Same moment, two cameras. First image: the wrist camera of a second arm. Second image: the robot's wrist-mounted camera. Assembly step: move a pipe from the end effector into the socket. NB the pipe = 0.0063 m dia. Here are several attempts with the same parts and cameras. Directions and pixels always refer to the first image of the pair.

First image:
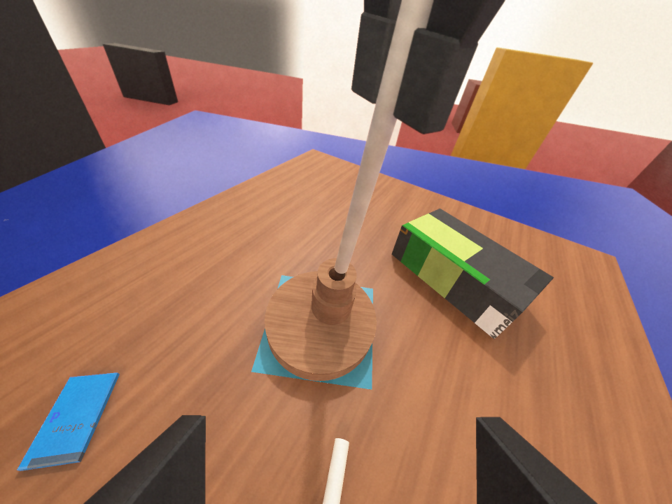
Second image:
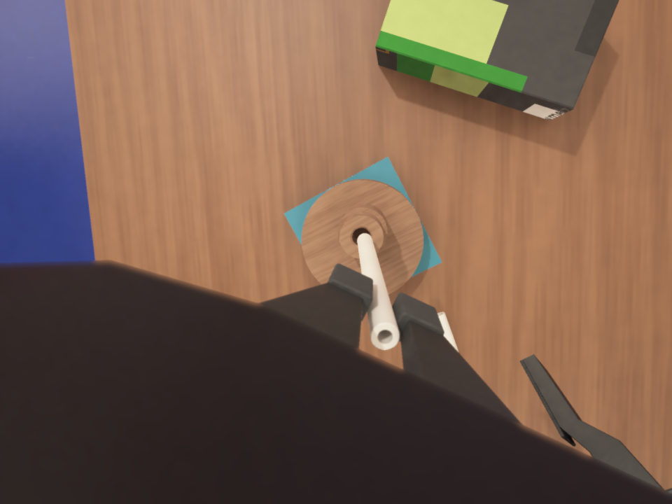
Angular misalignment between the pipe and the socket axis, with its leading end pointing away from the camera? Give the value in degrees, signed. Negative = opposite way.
4
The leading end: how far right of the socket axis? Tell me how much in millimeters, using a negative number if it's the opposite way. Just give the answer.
1.3
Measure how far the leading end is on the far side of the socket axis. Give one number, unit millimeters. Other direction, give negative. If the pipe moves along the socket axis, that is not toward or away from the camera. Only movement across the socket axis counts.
-1.0
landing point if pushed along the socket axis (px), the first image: (339, 275)

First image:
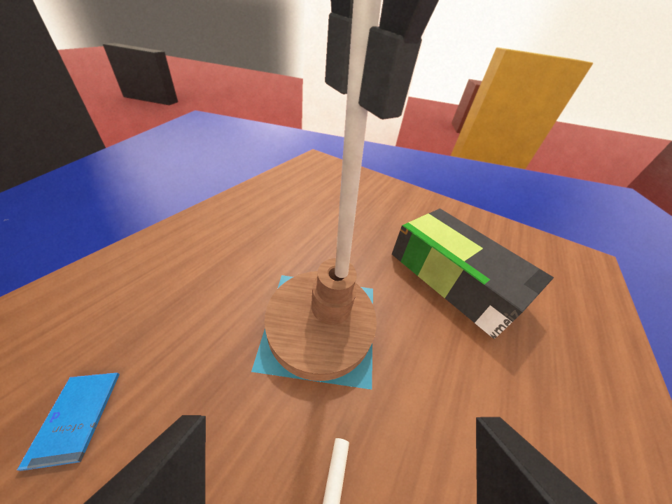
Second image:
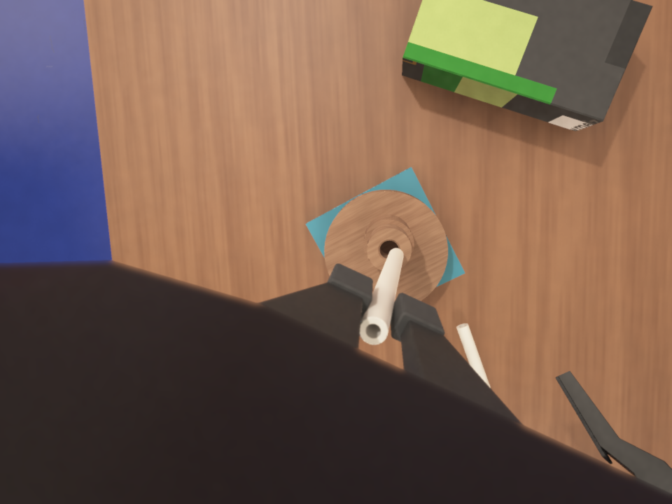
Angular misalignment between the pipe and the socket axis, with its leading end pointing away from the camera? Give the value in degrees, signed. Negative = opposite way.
-4
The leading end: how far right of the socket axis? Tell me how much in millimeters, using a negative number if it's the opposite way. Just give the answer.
1.9
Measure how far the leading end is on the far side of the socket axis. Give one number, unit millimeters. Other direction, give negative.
-2.5
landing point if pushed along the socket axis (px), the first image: (340, 277)

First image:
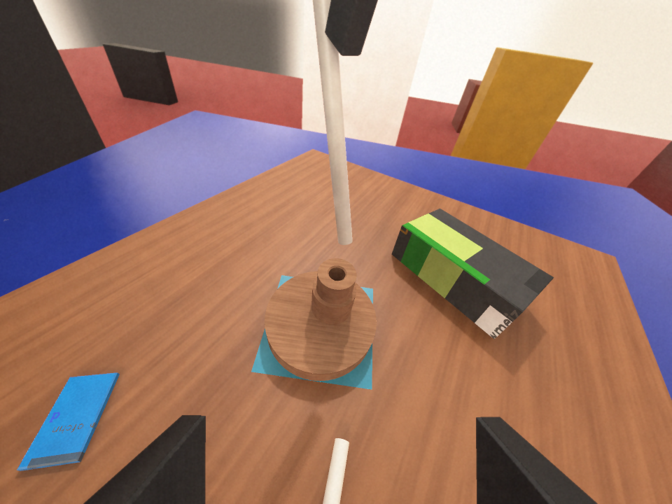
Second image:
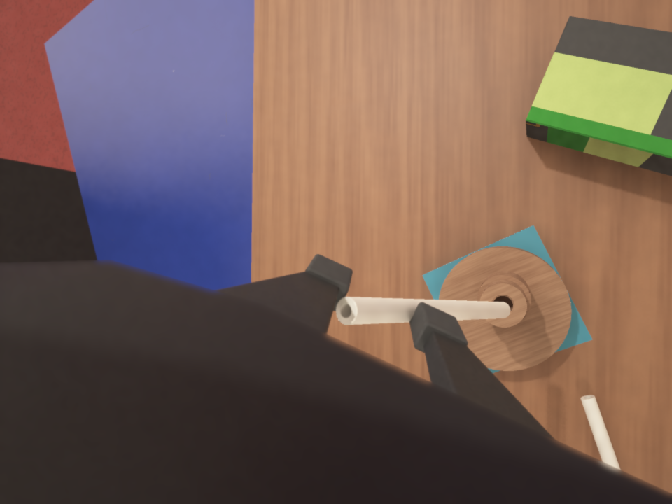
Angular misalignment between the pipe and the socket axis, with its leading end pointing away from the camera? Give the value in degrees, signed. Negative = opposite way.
-16
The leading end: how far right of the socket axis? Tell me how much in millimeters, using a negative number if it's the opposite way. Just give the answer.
1.0
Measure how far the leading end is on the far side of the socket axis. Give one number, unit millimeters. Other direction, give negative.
1.8
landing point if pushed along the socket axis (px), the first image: (339, 270)

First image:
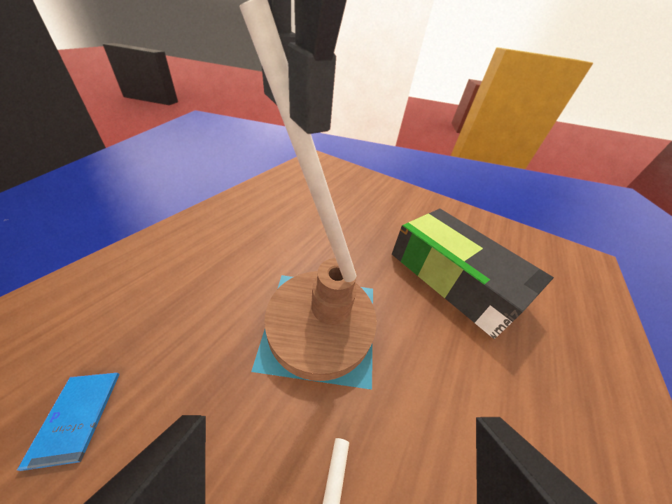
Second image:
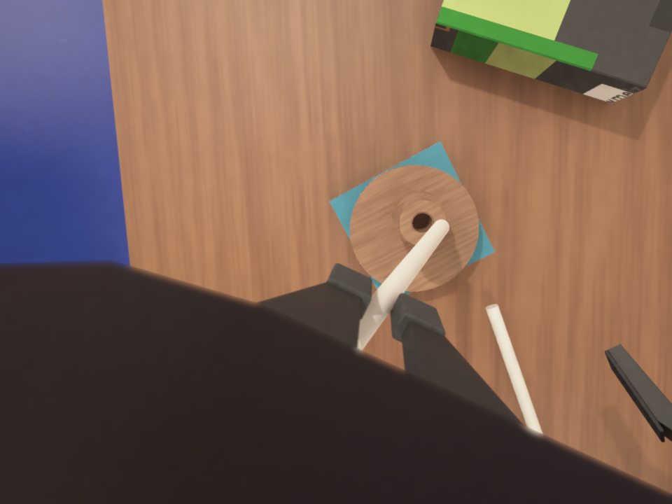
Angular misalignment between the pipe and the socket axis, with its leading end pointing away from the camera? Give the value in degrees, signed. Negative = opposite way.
-1
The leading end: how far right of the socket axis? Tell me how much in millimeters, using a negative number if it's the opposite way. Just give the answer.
6.2
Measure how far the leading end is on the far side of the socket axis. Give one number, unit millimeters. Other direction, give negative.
-3.7
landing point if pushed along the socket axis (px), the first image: (348, 281)
